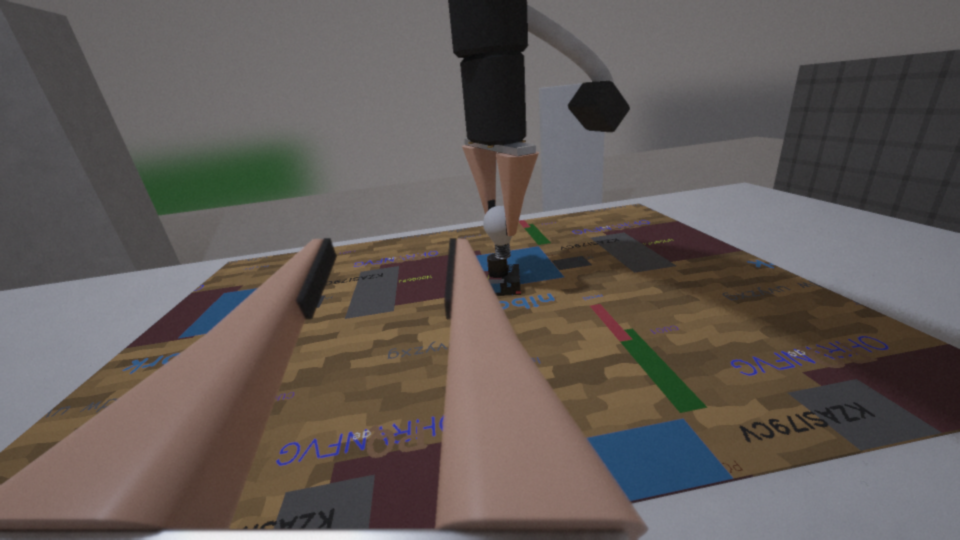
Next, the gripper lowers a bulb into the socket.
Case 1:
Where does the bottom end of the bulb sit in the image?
(503,256)
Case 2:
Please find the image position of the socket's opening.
(496,256)
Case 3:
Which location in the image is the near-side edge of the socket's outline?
(497,260)
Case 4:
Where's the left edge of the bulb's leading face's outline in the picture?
(495,257)
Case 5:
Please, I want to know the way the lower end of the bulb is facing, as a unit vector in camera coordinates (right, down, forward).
[0.11, 0.90, 0.42]
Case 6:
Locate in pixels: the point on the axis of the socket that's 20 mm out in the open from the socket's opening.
(494,235)
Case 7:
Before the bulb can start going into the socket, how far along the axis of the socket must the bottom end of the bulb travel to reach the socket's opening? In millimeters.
1.6 mm
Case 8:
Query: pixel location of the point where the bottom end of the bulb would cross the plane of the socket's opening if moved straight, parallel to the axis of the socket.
(503,258)
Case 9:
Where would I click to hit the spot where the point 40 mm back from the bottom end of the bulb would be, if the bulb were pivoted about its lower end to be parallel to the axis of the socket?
(499,213)
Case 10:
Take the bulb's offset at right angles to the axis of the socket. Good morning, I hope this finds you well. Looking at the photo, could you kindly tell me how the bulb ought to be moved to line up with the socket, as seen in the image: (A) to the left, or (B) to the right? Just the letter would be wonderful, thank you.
A
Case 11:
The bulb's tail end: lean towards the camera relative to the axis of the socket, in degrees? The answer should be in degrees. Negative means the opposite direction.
0
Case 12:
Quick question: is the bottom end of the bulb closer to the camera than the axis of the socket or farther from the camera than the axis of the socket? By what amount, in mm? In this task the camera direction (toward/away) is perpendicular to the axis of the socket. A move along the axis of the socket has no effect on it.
Unclear from this view: probably between 8.0 mm closer and 2.0 mm farther. A closer look or another angle would help.
